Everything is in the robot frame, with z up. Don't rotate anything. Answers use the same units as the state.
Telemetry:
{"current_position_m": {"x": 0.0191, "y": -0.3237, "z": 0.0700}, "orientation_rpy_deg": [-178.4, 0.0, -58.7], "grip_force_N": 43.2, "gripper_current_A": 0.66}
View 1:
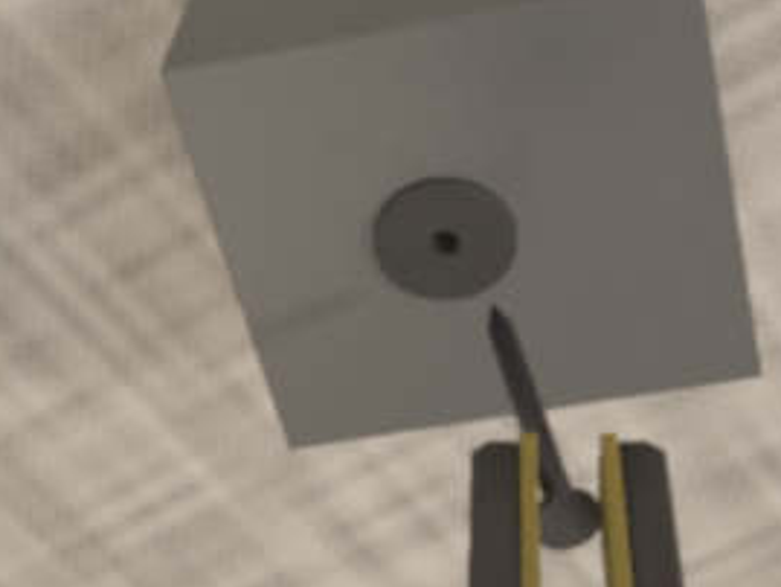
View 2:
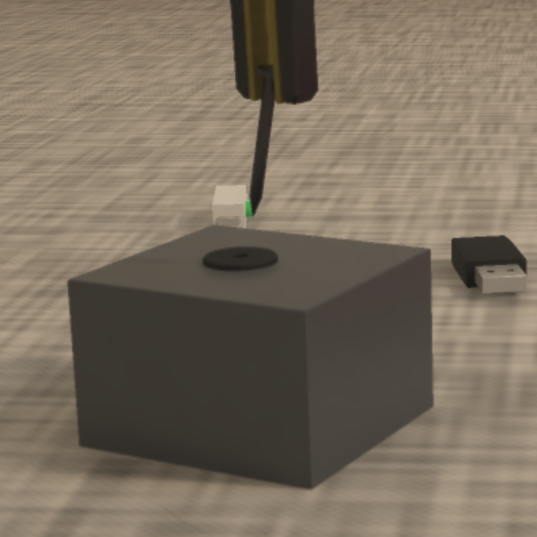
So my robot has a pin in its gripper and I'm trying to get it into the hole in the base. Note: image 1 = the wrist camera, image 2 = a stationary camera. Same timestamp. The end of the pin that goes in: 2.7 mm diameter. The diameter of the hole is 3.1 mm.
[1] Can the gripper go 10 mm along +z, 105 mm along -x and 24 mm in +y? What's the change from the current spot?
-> {"x": -0.1050, "y": 0.0240, "z": 0.0100}
